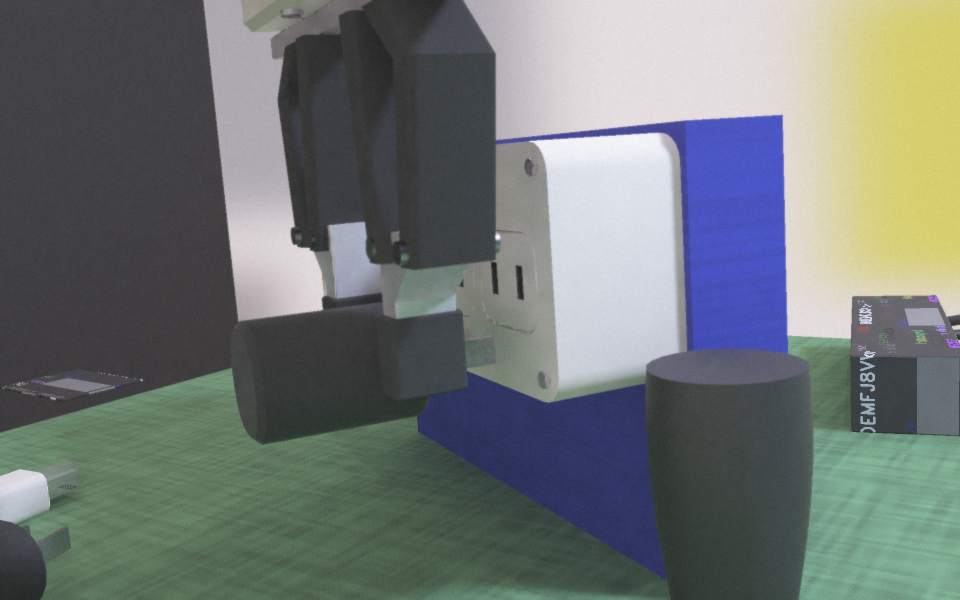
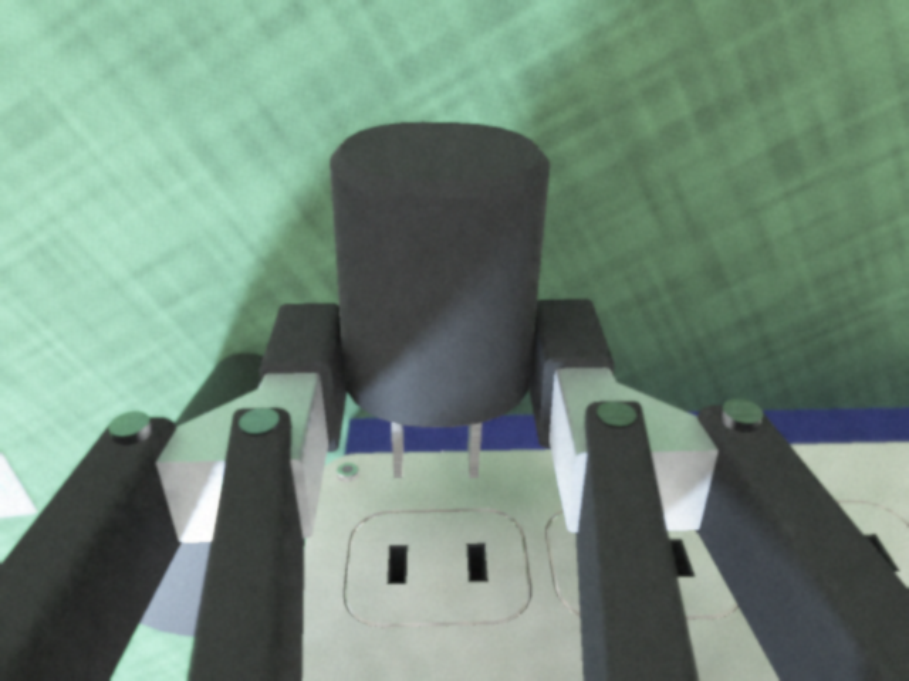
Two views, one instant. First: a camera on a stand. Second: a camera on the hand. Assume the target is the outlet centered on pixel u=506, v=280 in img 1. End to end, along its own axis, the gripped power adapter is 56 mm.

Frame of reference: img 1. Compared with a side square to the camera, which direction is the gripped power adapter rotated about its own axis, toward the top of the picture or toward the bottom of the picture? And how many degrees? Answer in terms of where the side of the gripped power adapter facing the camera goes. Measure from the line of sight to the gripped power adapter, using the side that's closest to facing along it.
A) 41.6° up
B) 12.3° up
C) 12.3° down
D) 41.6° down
C
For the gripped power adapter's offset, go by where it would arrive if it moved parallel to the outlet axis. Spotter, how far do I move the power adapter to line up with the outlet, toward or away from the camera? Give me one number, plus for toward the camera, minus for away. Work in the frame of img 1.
+3 mm
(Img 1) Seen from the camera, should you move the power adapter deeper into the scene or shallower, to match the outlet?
Shallower
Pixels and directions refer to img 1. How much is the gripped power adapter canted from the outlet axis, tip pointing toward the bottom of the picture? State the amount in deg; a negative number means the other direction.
0.3
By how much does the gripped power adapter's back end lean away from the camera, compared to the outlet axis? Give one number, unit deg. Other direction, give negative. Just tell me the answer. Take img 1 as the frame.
1.5
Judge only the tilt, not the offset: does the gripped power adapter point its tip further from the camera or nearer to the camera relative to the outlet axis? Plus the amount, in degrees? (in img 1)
nearer, 1.5°
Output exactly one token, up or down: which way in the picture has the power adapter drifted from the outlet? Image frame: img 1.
down
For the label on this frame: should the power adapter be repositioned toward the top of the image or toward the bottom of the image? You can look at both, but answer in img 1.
Top
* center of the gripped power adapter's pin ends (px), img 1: [483, 345]
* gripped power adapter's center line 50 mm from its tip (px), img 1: [270, 378]
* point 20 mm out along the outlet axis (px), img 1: [428, 290]
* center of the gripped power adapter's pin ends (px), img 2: [435, 466]
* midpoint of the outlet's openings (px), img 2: [437, 563]
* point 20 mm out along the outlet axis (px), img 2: [435, 470]
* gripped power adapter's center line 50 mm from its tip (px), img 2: [439, 190]
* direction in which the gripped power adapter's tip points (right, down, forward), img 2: [-0.02, 0.84, 0.55]
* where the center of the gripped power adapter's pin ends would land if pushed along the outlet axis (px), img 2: [436, 498]
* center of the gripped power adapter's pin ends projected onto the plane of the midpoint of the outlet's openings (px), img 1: [511, 340]
